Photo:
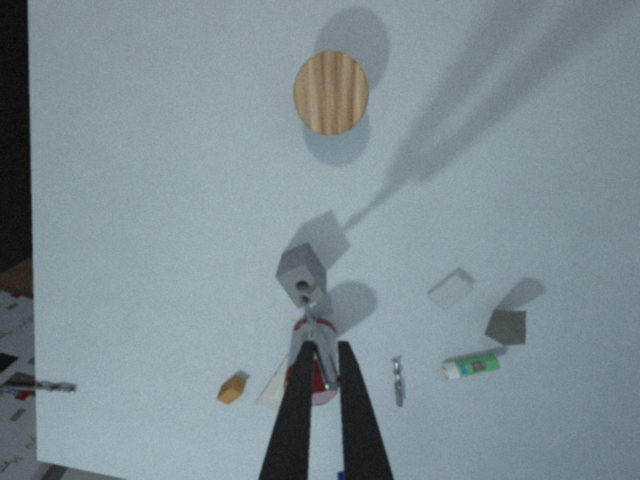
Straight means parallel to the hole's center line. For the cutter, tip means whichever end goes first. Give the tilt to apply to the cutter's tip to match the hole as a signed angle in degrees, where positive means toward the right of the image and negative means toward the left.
+15°
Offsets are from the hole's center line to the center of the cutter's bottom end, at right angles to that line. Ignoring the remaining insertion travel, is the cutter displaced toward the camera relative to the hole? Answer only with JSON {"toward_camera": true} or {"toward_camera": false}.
{"toward_camera": false}
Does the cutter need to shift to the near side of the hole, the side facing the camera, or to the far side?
near
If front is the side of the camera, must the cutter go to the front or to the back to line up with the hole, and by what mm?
To the front, 7.0 mm.
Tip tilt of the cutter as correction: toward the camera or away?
As correction, the tip should be tilted 7° toward the camera.
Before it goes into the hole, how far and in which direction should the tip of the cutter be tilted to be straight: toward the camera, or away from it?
7° toward the camera
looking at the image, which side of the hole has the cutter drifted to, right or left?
right
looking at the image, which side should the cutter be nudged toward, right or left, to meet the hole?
left
